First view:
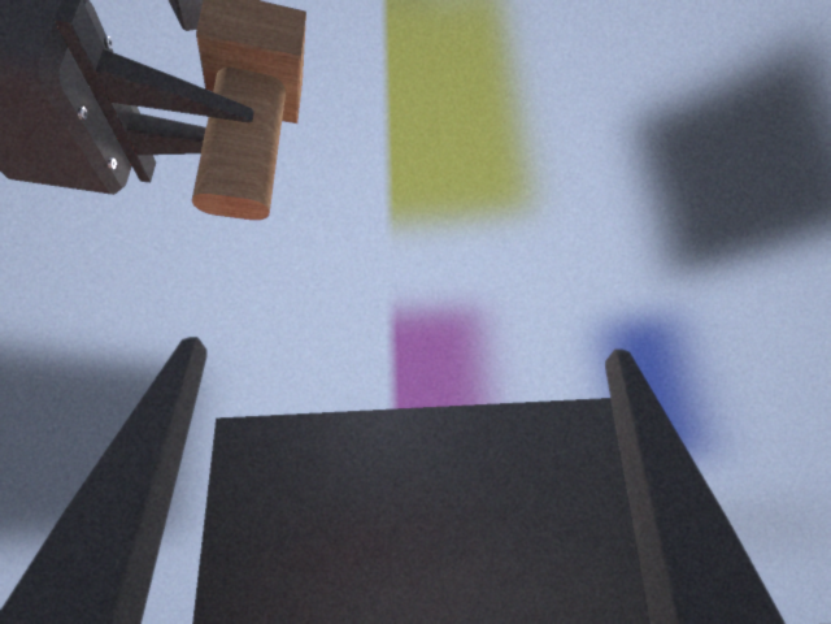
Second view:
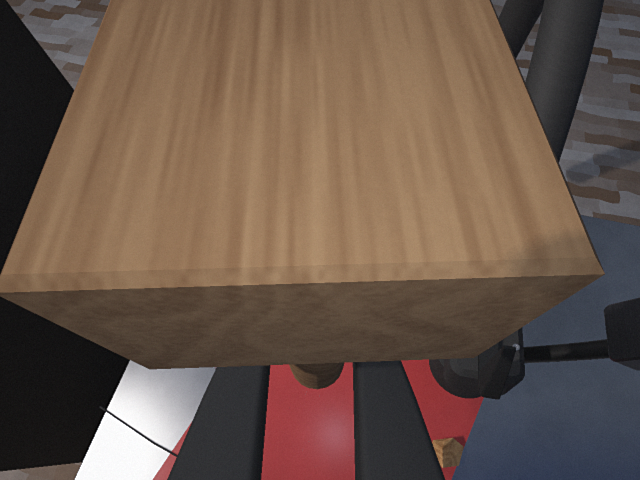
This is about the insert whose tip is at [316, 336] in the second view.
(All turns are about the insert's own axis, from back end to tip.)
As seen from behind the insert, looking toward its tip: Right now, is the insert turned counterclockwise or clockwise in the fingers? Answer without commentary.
counterclockwise

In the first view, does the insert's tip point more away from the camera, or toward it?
toward

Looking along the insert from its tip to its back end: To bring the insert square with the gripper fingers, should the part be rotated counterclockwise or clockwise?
counterclockwise

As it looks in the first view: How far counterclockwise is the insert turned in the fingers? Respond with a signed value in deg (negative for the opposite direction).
-3
